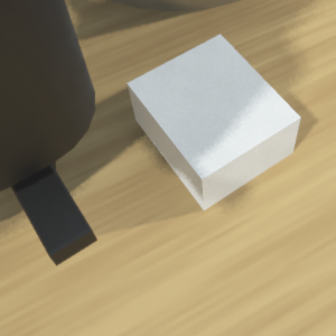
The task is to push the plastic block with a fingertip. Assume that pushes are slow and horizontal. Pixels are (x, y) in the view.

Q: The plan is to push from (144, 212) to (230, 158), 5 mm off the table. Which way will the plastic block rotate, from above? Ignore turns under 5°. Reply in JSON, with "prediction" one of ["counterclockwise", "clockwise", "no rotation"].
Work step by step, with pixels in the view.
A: In the view, it goes mostly right.
The center of mass is at (212, 118). Projected to the push's height, it's at (212, 128).
The push's line passes below the center of mass.
Pushing right, below the center of mass, turns it counterclockwise.
Answer: {"prediction": "counterclockwise"}
